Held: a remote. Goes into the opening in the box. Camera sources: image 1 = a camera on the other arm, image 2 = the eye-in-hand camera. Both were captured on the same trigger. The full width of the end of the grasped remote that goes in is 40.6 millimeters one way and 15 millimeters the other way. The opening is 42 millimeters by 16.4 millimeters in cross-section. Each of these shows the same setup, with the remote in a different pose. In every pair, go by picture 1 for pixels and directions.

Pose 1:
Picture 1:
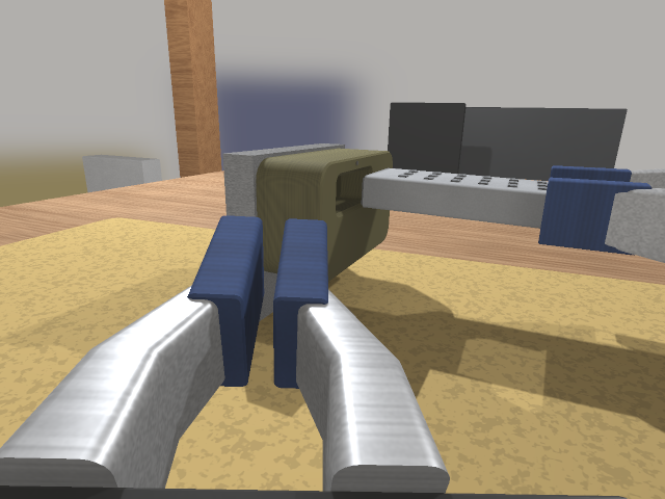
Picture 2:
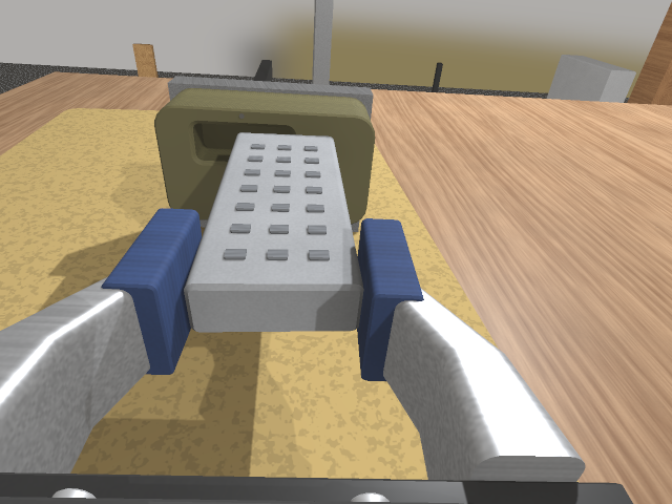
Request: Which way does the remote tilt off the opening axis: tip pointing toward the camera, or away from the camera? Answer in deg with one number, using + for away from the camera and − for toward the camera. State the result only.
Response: -2
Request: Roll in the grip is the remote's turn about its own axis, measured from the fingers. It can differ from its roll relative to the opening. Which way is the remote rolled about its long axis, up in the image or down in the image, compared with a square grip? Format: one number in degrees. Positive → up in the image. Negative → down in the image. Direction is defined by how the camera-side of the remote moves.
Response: 0
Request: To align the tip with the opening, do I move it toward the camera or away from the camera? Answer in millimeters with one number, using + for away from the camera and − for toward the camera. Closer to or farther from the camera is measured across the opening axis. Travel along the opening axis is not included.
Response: -18.1
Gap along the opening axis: 2.9 mm

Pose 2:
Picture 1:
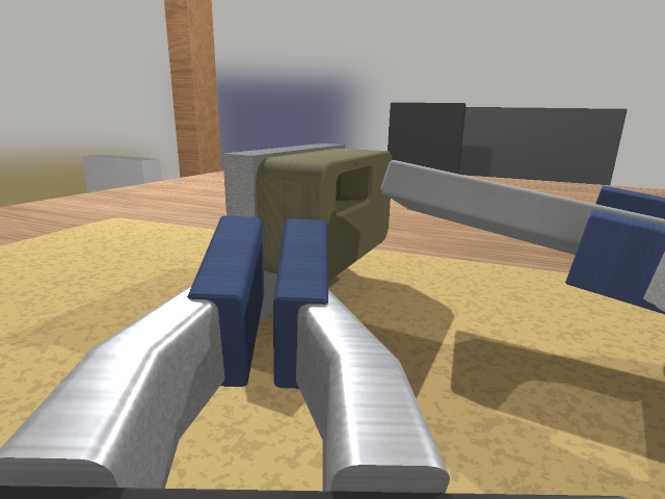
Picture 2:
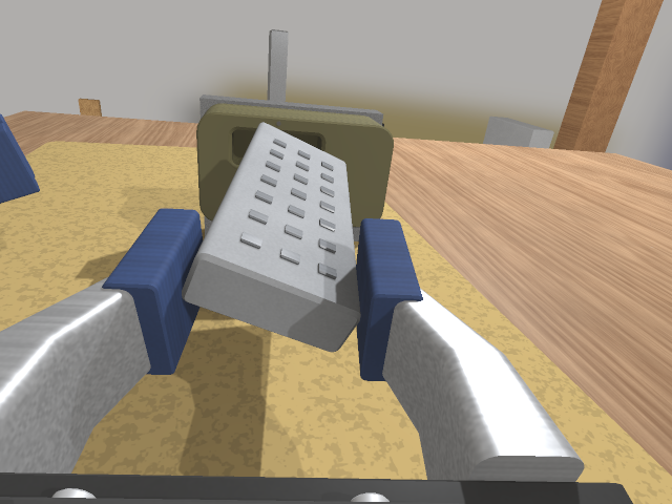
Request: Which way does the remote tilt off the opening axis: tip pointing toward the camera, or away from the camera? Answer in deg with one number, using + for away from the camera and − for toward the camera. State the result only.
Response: +7
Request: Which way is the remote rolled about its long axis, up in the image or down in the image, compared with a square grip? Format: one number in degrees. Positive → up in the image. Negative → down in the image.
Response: +23
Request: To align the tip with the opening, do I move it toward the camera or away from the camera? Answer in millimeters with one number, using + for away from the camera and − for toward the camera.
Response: -7.5
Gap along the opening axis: 19.0 mm

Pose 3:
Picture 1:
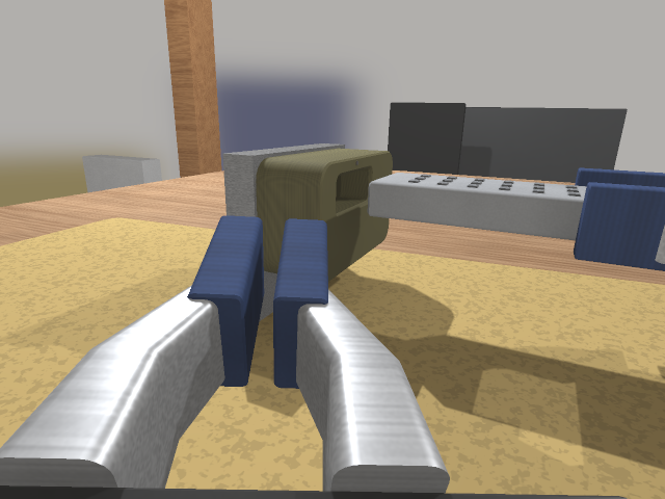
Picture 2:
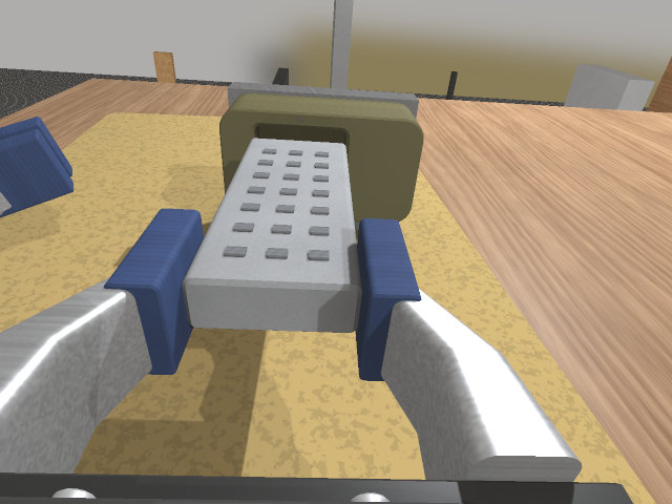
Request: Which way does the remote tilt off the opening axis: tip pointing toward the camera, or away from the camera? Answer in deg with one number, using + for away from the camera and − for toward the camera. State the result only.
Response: 0
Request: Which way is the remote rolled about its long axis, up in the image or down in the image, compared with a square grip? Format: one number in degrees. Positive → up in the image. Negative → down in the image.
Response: 0
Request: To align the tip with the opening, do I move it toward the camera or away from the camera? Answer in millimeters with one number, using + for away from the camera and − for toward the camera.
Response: 0.0
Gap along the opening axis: 13.5 mm

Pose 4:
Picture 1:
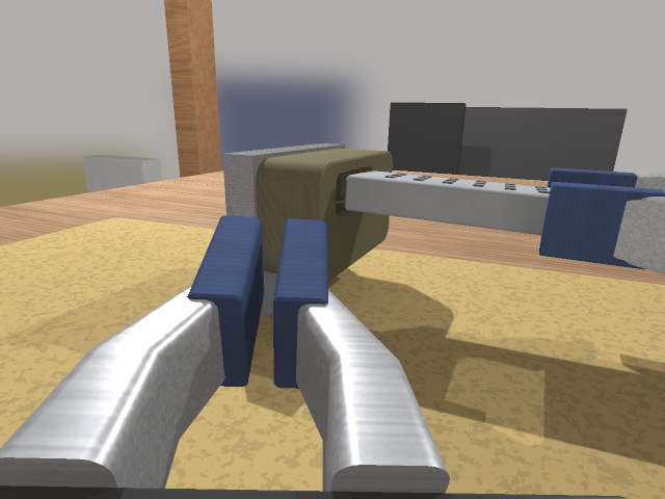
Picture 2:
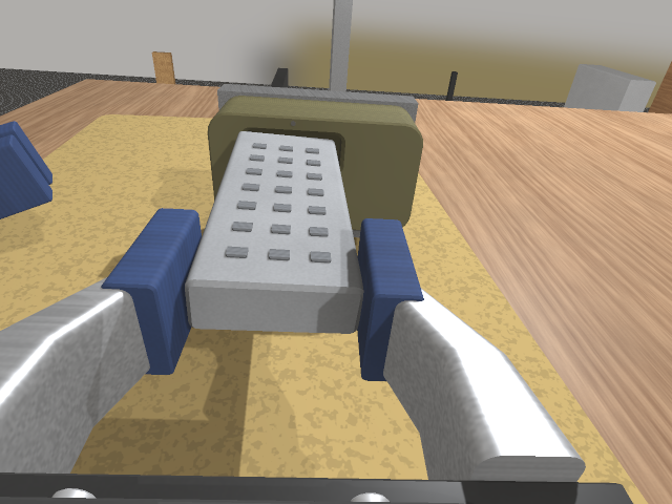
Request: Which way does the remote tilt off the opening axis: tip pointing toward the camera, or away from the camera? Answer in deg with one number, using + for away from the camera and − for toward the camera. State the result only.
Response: -4
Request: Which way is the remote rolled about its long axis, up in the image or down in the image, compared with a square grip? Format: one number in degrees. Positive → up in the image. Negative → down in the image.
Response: +3
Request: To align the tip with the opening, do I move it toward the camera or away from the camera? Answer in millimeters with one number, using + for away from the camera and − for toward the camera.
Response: +2.8
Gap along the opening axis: 2.8 mm

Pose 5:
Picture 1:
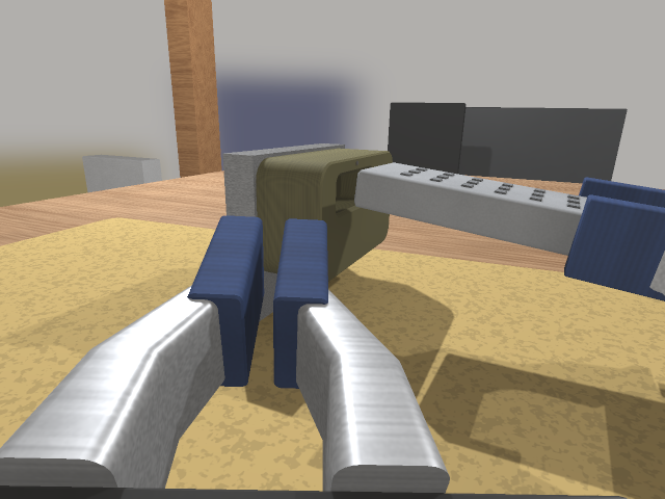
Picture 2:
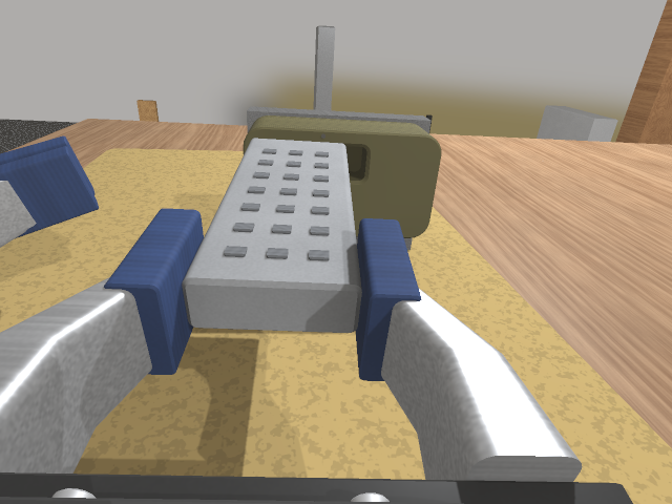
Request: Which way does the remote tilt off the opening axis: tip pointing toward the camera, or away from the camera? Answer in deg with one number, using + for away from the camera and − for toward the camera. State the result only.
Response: +2
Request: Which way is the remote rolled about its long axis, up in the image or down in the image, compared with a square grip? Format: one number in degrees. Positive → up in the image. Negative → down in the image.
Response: 0
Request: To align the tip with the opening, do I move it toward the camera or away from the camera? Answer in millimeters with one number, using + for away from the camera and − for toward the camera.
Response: +11.9
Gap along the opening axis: 13.1 mm
